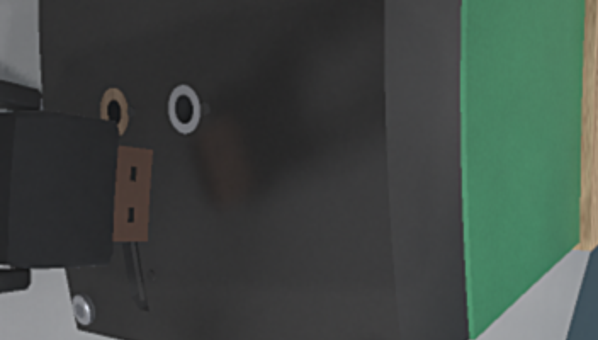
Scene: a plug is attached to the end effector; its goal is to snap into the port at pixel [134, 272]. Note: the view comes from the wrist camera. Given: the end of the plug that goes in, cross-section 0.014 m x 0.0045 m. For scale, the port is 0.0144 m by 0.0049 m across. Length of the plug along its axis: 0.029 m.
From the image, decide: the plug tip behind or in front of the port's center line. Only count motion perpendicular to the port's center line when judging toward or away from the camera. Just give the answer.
In front
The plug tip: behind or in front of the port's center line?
In front
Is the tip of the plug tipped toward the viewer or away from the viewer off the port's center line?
Away
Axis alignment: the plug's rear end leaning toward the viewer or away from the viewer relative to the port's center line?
Toward
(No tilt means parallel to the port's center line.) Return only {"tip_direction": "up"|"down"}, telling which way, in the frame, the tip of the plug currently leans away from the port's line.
{"tip_direction": "down"}
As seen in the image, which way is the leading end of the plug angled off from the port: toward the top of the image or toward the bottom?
bottom
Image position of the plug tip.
[141, 195]
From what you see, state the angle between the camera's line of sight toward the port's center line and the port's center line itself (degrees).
54
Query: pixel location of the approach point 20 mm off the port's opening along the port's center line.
[52, 311]
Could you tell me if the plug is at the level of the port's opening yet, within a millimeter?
No
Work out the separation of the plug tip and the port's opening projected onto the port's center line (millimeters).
7.4
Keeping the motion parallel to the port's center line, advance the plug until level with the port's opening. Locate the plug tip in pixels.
[173, 184]
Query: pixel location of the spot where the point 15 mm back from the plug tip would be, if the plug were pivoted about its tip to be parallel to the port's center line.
[70, 220]
